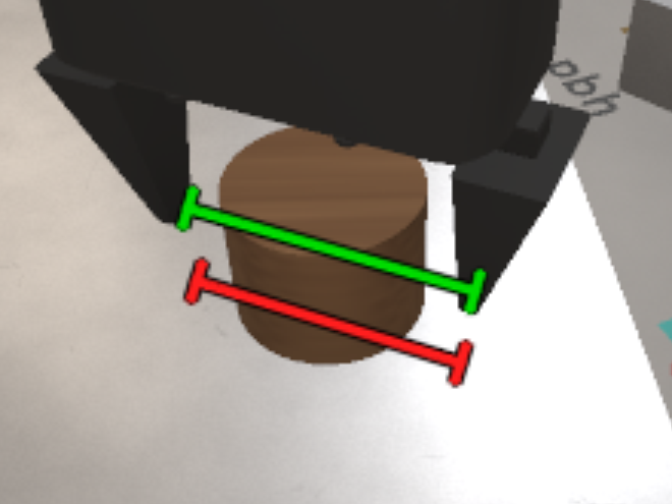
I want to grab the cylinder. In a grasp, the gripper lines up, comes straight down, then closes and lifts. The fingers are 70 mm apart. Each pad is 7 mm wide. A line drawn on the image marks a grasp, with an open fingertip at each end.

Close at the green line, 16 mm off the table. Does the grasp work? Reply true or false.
true
